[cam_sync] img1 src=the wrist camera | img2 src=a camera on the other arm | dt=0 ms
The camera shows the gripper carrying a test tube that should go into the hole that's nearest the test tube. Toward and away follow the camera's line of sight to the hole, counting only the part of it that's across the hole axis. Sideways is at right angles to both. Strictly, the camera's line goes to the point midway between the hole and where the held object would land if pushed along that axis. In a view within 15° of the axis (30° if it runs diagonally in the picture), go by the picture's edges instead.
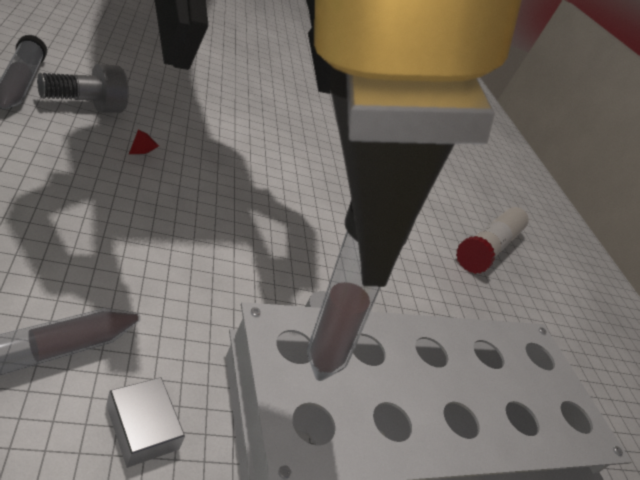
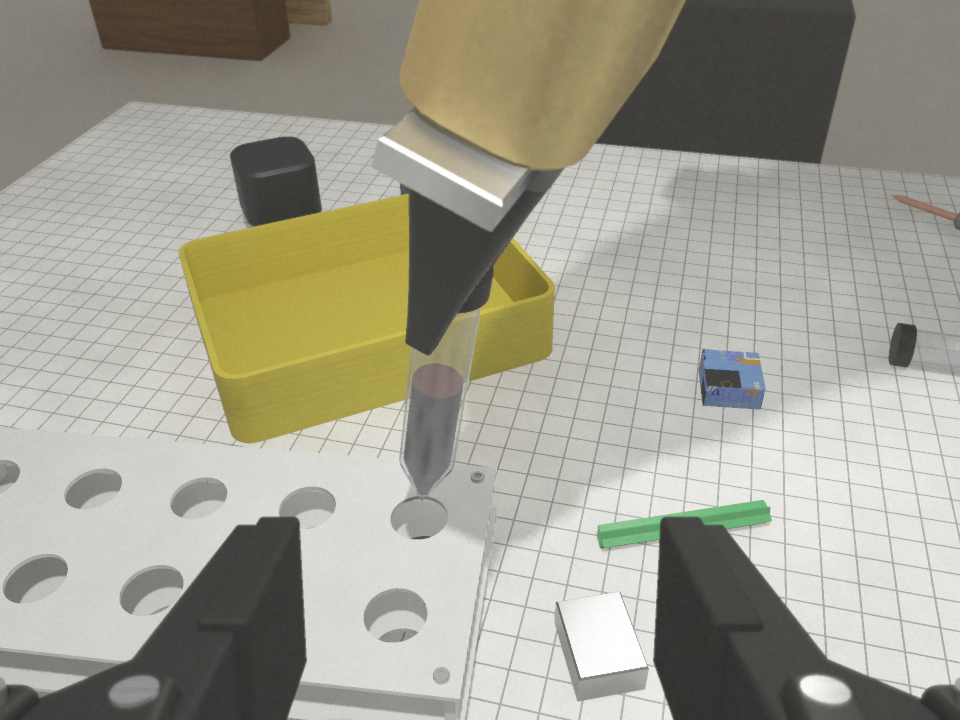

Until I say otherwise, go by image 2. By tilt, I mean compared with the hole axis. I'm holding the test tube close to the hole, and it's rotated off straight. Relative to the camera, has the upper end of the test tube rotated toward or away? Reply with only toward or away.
toward
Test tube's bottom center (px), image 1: [319, 376]

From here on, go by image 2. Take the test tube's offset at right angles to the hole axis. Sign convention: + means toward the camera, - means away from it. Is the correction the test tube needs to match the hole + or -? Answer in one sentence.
The correction is -.

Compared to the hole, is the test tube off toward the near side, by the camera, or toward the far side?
Toward the near side, 8.4 mm.
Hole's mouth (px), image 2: [419, 517]
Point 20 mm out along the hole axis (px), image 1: [334, 394]
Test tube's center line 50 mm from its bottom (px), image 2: [440, 360]
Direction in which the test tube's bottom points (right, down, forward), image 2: [-0.13, 0.75, 0.65]
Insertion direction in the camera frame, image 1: [-0.37, 0.71, 0.60]

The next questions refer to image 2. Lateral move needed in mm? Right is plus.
-1.6 mm

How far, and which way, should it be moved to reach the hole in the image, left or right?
1.6 mm left
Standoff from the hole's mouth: 19.6 mm
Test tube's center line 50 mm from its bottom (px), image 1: [355, 282]
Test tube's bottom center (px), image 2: [422, 492]
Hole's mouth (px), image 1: [314, 423]
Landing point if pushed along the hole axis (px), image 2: [426, 537]
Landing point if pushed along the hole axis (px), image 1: [301, 405]

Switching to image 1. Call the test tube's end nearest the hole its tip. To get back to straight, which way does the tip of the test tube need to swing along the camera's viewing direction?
Toward the camera

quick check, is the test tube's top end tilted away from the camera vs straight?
no
